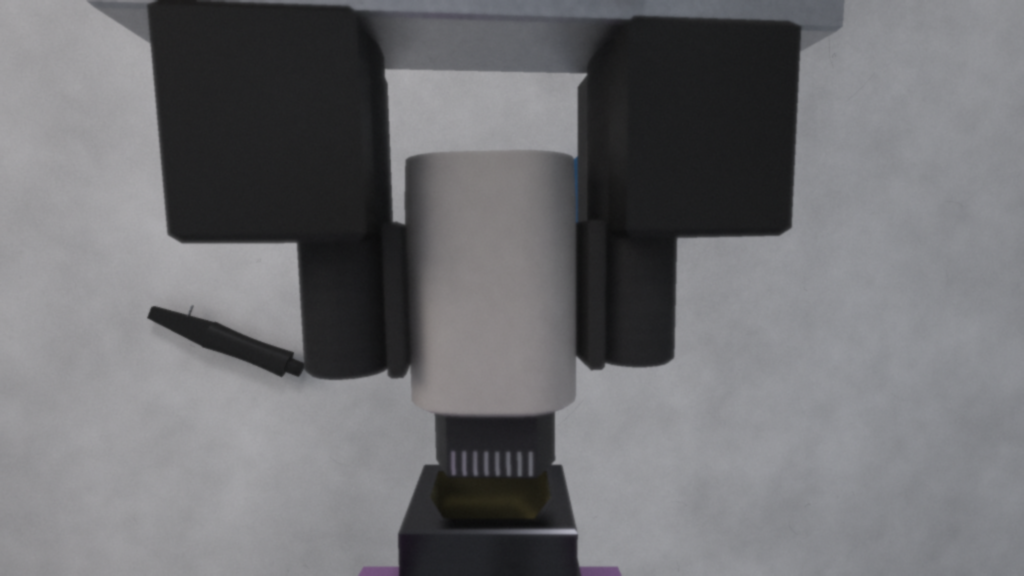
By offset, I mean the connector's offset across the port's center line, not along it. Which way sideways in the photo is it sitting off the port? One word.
right
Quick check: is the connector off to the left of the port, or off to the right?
It's off to the right.
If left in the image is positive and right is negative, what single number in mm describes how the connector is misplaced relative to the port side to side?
-0.9 mm
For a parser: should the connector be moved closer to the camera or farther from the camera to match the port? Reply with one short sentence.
It should be moved farther from the camera.
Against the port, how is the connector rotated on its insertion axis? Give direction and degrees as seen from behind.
Clockwise 3°
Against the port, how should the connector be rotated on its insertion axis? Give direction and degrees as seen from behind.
Anticlockwise 3°
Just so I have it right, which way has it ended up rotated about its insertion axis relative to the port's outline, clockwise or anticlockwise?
Clockwise
